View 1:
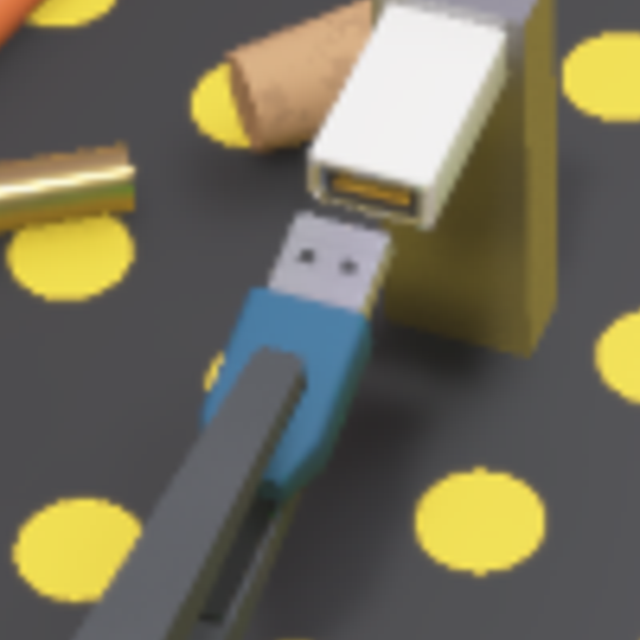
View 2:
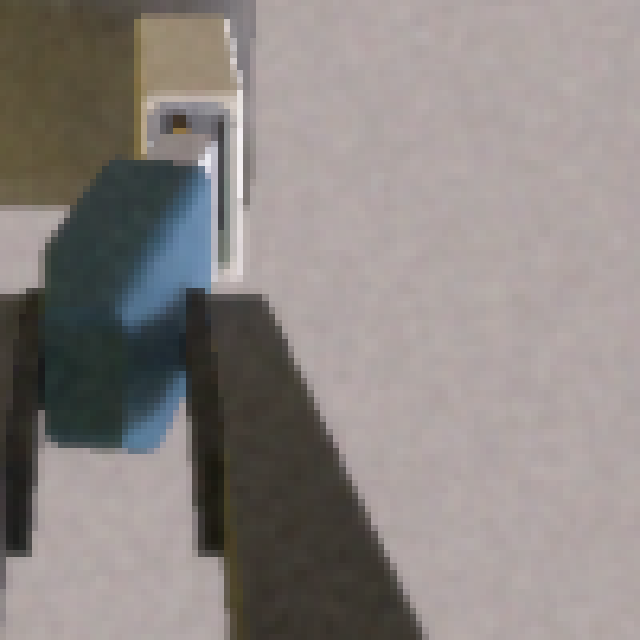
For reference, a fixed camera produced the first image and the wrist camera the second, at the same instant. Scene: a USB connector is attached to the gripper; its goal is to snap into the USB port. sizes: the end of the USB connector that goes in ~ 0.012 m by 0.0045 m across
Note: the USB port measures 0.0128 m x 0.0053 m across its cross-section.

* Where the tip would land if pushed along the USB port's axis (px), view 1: [365, 193]

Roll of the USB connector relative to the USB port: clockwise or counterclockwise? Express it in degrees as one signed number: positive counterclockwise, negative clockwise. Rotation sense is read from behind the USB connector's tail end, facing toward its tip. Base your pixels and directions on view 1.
0
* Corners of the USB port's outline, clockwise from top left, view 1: [320, 165], [418, 190], [419, 219], [322, 194]
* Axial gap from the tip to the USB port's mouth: 6.7 mm
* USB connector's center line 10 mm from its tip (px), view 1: [318, 300]
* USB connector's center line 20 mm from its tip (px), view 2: [134, 294]
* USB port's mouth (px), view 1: [369, 192]
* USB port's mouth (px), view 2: [190, 189]
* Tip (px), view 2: [187, 207]

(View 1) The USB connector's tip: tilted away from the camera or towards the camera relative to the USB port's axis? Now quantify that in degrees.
11° towards

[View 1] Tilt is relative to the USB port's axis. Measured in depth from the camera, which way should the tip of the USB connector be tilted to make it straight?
Away from the camera

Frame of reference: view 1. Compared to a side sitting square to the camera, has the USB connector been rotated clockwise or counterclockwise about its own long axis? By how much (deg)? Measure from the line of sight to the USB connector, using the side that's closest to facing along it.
17° counterclockwise
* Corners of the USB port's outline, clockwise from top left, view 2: [158, 113], [224, 113], [221, 263], [157, 263]
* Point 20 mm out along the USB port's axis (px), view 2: [198, 270]
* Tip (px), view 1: [345, 232]
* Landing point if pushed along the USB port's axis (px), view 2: [184, 182]
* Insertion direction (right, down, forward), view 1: [0.36, -0.69, 0.62]
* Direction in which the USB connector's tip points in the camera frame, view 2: [0.18, -0.33, 0.93]
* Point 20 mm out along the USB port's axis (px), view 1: [310, 308]

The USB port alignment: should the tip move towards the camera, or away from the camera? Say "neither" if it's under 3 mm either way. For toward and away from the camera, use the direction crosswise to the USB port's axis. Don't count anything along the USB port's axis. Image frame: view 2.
neither
